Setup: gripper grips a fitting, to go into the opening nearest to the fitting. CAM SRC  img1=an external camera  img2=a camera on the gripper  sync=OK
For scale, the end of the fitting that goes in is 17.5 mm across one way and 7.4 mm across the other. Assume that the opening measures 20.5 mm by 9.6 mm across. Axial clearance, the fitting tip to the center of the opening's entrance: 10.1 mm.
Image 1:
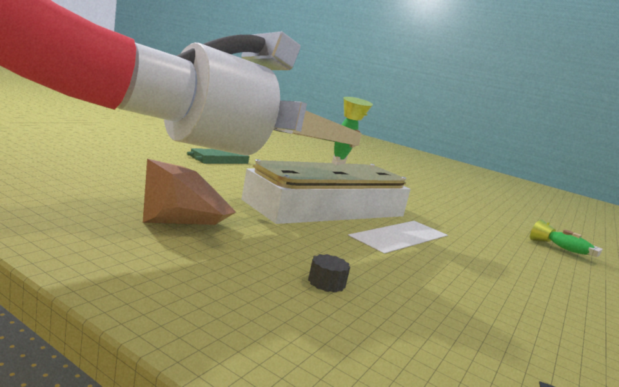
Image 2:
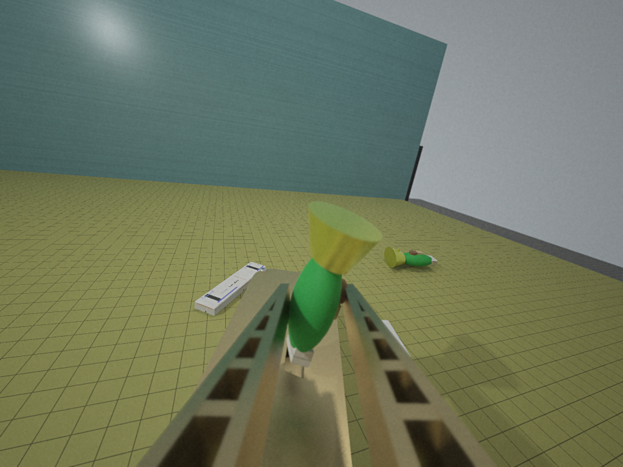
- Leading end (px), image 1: (337, 163)
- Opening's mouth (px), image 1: (339, 172)
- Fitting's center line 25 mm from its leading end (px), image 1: (345, 140)
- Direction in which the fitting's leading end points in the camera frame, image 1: [-0.28, 0.89, 0.37]
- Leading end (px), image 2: (296, 351)
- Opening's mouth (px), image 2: (295, 358)
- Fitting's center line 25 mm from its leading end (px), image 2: (311, 307)
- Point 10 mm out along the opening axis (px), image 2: (297, 342)
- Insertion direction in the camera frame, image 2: [-0.14, 0.93, 0.33]
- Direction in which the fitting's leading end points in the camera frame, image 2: [-0.28, 0.90, 0.33]
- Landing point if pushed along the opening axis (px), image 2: (293, 368)
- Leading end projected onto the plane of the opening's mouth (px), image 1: (335, 172)
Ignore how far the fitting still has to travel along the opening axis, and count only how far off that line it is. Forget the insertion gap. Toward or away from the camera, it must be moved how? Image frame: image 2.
Away from the camera
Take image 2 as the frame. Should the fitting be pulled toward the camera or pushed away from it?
pushed
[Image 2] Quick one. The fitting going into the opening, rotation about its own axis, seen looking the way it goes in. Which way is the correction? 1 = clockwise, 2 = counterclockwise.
1
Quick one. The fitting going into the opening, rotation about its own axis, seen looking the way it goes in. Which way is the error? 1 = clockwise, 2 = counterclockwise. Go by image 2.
2
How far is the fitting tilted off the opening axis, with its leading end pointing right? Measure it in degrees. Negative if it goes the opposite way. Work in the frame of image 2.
-8
